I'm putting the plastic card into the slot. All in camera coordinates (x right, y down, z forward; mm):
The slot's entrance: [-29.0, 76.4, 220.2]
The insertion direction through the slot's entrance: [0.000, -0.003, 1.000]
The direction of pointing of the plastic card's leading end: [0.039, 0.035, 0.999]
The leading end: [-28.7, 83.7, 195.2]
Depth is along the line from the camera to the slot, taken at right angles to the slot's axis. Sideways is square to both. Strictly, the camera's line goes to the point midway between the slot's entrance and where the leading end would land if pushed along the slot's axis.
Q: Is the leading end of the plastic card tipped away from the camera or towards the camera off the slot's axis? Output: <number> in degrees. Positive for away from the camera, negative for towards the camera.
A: 1
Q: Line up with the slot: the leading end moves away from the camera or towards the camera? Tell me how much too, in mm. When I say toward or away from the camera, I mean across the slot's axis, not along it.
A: towards, 6.7 mm
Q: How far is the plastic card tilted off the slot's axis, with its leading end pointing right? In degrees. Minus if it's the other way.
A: 3
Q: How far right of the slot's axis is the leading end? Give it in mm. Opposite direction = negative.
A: 2.7
